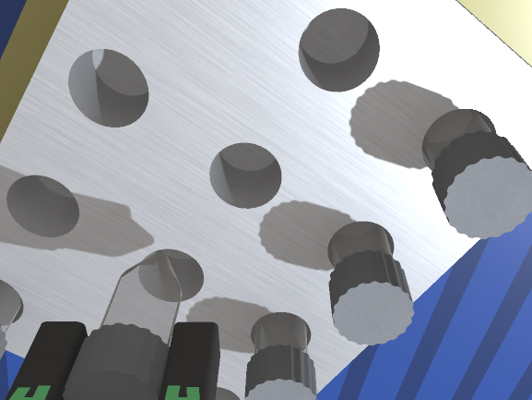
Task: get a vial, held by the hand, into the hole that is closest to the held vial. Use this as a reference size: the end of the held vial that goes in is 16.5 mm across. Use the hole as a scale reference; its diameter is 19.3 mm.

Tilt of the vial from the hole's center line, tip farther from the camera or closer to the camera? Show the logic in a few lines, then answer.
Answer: If it were straight, the vial would be seen about 35° from end-on
It's seen about 37° from end-on
Its back end leans 37 - 35 = 2° farther from the camera, so its tip points closer to the camera
=> Closer
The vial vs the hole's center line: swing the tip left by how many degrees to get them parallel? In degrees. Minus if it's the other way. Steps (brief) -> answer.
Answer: Tip at (160, 258)
50 mm back along its center line: (116, 392)
If it were straight, that would be at (123, 389)
The difference has a component of 5.6 px left
At about 4.85 px/mm, that's 5.6 / 4.85 = 1.2 mm
Its back end leans asin(1.2 / 50) = 1° that way, so its tip points right
=> 1
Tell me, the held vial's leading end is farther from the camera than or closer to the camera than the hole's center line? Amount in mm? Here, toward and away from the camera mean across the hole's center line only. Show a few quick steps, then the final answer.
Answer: Tip at (160, 258), hole at (171, 276)
Gap along the axis ≈ 7.3 mm
Pushed straight in, it lands at (164, 243)
Its miss has a component of 29.7 px closer to the camera
Scale that way ≈ 2.8 px/mm
Offset = 29.7 / 2.8 = 10.6 mm
=> 10.6 mm closer
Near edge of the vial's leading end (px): (162, 252)
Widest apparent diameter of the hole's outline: 66 px
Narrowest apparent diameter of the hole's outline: 52 px
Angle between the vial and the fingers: 2°
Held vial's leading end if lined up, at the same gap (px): (167, 291)
